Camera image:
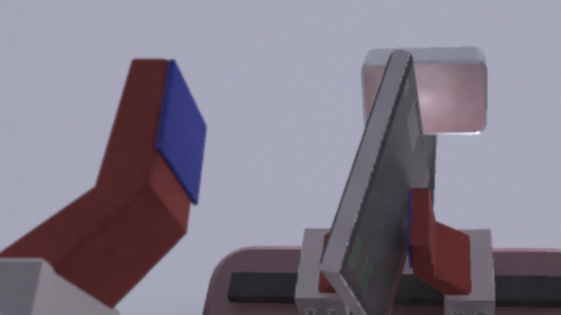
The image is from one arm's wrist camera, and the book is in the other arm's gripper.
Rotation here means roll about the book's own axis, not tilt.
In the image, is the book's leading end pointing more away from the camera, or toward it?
Toward

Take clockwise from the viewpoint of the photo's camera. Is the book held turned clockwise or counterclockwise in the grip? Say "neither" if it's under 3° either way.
Clockwise

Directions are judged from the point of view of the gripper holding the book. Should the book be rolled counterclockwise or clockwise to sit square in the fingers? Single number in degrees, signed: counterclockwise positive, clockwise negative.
-15.0

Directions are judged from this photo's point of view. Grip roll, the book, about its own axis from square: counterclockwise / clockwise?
Clockwise
